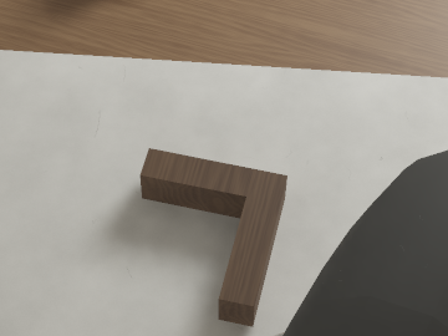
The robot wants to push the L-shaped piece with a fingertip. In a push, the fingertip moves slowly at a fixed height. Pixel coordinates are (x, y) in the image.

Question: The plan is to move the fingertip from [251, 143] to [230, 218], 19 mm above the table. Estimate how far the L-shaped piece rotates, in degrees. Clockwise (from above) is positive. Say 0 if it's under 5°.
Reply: 0

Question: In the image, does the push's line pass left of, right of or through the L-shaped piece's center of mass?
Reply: Through it

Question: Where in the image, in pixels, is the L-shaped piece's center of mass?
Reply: [229, 219]

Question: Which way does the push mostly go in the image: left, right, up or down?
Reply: down
